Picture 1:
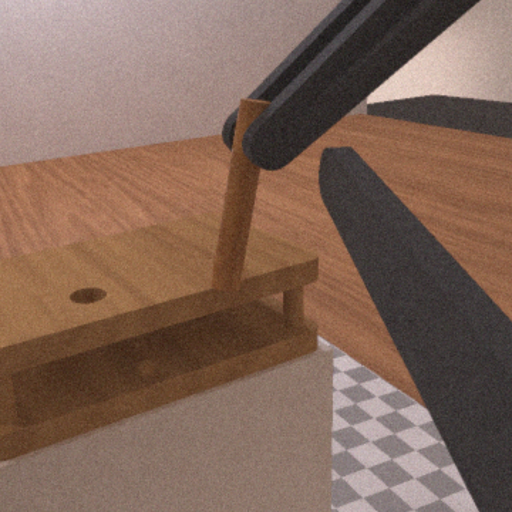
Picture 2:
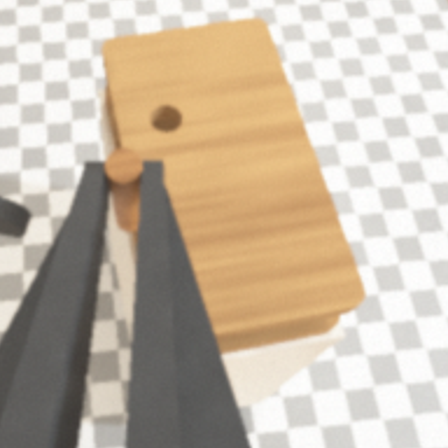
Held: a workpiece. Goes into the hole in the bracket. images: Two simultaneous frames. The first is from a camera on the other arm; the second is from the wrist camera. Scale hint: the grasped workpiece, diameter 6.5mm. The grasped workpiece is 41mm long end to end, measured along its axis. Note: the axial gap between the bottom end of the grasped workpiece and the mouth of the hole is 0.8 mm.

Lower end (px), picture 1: [224, 286]
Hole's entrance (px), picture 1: [88, 295]
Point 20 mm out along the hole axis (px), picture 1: [79, 210]
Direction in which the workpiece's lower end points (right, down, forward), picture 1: [-0.12, 0.96, 0.24]
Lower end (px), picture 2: [129, 219]
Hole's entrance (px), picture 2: [166, 118]
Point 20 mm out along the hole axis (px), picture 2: [170, 69]
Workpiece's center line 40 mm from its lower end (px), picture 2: [123, 166]
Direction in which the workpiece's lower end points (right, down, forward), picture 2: [0.01, 0.25, 0.97]
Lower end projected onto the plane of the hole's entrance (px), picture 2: [129, 220]
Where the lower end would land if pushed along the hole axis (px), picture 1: [225, 289]
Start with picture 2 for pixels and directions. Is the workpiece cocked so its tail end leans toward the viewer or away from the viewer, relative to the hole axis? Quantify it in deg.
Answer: Toward, 11.4°
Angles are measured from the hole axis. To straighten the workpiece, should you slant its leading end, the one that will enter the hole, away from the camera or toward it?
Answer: toward
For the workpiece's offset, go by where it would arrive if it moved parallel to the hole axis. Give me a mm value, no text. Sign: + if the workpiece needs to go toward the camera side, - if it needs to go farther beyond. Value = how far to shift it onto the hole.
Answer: -29.5
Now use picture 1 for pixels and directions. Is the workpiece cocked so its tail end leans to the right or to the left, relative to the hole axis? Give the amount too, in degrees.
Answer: Right, 11.2°
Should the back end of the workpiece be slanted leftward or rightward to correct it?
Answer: It should be slanted leftward.
